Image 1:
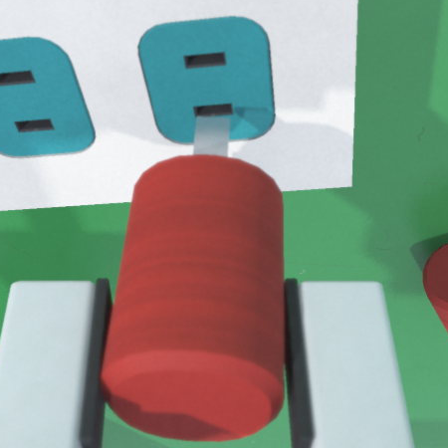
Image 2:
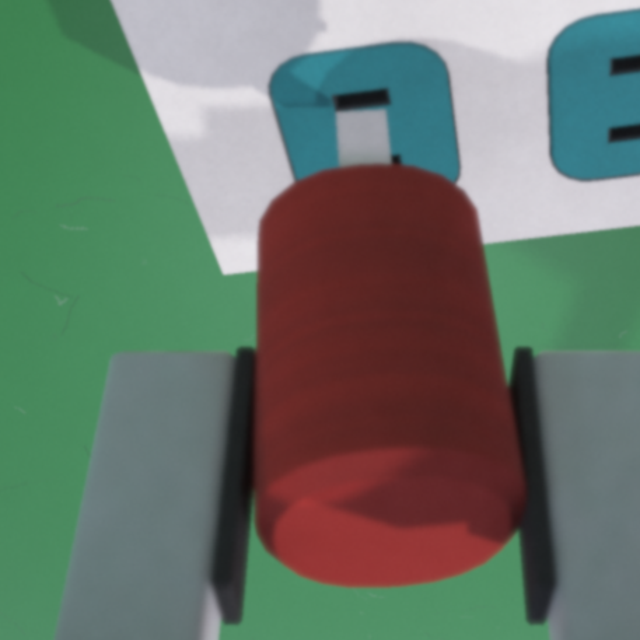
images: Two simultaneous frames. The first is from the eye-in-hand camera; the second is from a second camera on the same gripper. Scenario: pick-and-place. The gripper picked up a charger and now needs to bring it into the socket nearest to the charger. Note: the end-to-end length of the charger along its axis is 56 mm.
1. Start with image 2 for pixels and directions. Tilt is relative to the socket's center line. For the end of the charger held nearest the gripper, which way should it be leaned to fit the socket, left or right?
left

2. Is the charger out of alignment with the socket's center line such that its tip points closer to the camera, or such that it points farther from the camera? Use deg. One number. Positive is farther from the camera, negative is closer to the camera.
0.2

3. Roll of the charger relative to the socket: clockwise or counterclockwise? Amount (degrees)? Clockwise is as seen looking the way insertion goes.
Clockwise, 8.1°

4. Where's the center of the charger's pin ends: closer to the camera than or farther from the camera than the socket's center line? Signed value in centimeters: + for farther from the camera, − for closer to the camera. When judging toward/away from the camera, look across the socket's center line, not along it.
-0.61

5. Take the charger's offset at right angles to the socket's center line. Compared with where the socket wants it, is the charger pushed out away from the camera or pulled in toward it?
Pulled in

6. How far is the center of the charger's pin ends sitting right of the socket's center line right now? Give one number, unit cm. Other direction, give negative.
-0.10
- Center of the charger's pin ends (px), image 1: x=213, y=143
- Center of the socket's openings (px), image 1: x=209, y=86
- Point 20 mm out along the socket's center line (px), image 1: x=206, y=158
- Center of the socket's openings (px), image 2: x=368, y=133
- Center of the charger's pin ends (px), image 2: x=361, y=149
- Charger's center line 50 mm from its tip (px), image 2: x=388, y=484
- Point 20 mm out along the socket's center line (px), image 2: x=372, y=237
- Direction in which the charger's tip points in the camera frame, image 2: [-0.07, -0.76, 0.64]
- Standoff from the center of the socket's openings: 0.97 cm
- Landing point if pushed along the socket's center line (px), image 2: x=360, y=101
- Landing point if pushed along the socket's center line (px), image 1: x=214, y=109

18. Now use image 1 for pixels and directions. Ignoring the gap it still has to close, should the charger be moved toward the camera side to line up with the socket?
Yes

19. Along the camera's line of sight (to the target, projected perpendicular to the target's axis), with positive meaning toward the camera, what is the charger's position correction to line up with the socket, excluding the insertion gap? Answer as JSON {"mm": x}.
{"mm": 6.1}
